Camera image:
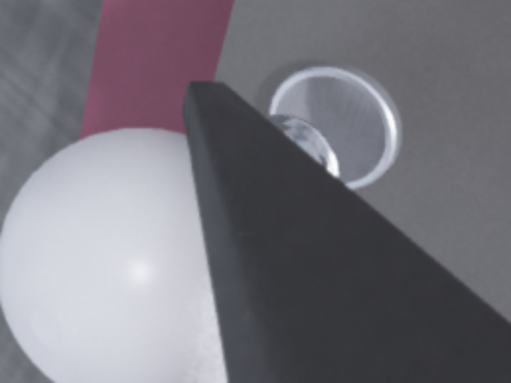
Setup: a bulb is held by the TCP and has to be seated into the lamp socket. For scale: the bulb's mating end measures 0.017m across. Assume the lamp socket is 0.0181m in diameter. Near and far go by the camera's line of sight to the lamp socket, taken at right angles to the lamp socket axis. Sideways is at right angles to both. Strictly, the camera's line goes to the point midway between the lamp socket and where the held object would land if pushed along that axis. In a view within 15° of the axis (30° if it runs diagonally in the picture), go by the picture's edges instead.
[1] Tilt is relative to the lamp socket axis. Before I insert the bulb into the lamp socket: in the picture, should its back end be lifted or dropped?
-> Dropped
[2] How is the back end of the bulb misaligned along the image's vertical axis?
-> Tilted up
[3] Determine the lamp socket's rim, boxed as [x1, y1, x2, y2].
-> [275, 75, 385, 183]
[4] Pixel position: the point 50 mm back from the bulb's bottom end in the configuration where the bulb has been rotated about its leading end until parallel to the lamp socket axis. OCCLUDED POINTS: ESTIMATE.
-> (81, 329)
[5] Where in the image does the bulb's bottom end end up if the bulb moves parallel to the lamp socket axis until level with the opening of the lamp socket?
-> (329, 133)
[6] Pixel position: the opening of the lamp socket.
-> (328, 130)
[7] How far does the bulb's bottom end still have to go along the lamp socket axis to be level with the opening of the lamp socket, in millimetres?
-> 12 mm
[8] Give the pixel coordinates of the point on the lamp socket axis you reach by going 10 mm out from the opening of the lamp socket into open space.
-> (296, 156)
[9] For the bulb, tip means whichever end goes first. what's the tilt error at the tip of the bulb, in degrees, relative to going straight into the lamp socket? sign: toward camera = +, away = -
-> -2°
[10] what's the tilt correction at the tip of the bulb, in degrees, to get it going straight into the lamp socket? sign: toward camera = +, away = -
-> +2°
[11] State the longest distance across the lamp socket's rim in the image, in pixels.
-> 118 px
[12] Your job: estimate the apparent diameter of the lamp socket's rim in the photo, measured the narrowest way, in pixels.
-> 99 px
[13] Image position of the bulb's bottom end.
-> (288, 165)
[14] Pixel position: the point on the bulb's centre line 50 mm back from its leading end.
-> (77, 307)
